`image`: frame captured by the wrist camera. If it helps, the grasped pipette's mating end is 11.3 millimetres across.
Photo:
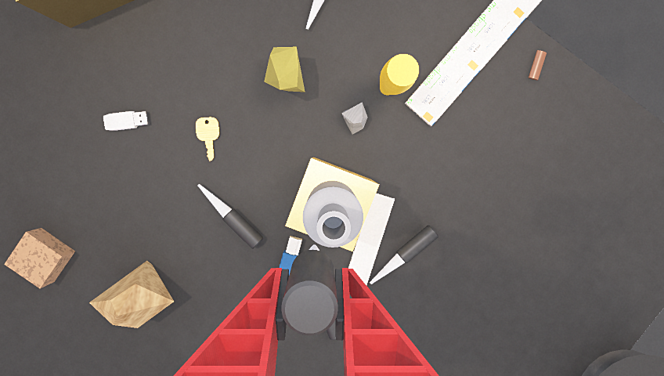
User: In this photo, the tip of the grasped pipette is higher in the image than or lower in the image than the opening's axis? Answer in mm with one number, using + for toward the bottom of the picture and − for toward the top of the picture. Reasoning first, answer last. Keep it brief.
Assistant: Leading end at [314, 247], opening at [333, 228]
Gap along the axis ≈ 57.7 mm
Pushed straight in, it lands at [317, 225]
Its miss has a component of 2.5 px toward the top of the picture
Scale that way ≈ 1.79 px/mm
Offset = 2.5 / 1.79 = 1.4 mm
=> -1.4
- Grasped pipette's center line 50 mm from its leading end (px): [311, 280]
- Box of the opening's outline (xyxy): [322, 216, 345, 239]
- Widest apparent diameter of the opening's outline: 23 px
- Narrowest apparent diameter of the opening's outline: 23 px
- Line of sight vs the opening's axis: 10°
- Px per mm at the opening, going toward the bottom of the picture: 1.8
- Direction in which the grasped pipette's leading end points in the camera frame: [-0.01, -0.09, 1.00]
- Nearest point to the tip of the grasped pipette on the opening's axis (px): [335, 250]
